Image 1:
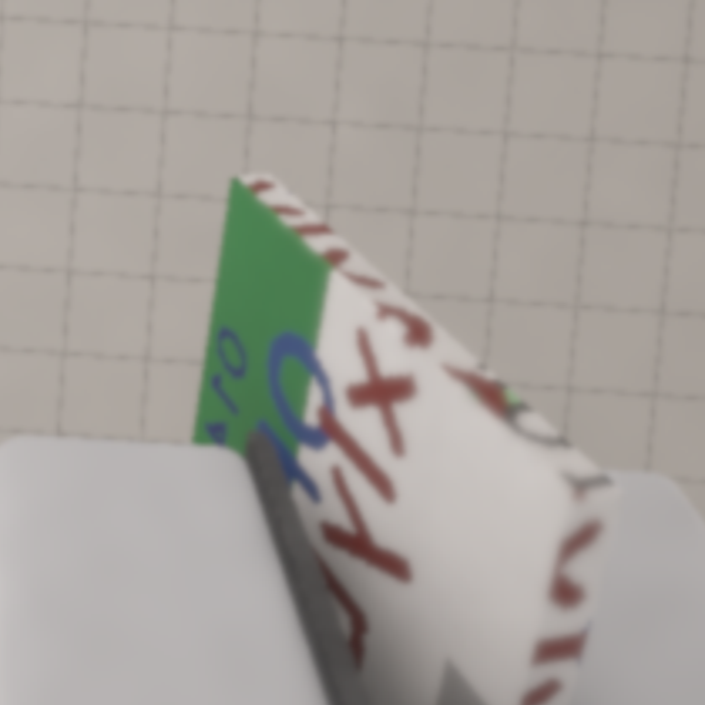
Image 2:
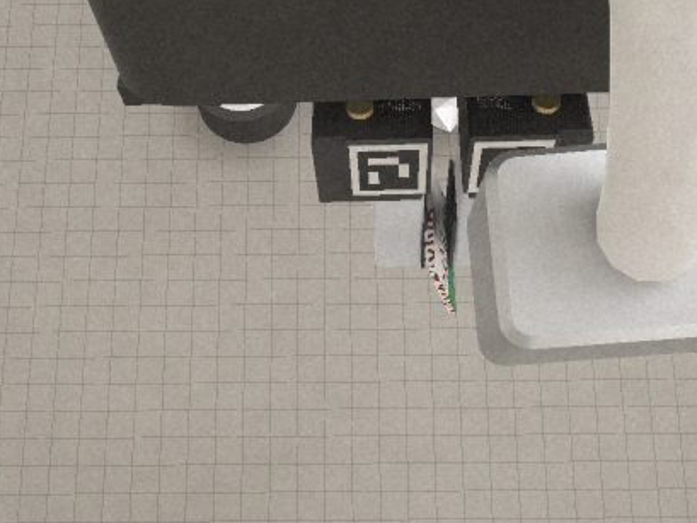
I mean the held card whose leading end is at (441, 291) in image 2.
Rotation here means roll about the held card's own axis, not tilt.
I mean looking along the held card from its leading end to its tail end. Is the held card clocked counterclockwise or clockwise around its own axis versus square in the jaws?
counterclockwise

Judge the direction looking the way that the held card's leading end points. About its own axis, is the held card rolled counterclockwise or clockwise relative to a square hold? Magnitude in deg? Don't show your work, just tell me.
clockwise, 15.6°

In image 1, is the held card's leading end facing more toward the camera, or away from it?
toward

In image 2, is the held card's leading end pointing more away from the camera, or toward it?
toward

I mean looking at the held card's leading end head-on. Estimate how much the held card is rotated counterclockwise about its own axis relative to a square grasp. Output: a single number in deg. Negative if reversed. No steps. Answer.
15.6

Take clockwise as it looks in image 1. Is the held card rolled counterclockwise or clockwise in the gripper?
counterclockwise
